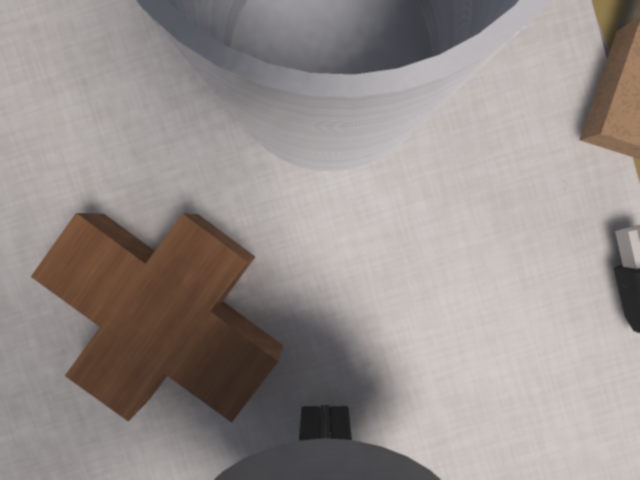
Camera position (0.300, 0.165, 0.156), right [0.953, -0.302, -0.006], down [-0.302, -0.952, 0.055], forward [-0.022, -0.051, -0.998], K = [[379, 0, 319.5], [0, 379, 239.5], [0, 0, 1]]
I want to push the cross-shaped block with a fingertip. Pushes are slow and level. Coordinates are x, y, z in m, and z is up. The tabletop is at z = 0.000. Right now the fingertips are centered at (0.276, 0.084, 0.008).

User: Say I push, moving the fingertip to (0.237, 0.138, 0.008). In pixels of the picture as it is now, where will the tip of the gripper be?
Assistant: (191, 331)

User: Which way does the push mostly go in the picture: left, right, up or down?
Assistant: left

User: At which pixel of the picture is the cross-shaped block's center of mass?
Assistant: (165, 313)

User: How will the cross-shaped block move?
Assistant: It slides along with almost no turn.

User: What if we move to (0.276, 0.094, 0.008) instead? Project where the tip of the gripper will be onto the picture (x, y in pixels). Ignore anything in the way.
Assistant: (317, 405)

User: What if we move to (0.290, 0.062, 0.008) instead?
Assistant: (375, 467)

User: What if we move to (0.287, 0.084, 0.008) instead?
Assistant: (351, 419)

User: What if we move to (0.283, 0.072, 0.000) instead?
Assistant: (349, 440)

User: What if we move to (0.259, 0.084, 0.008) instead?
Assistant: (285, 440)
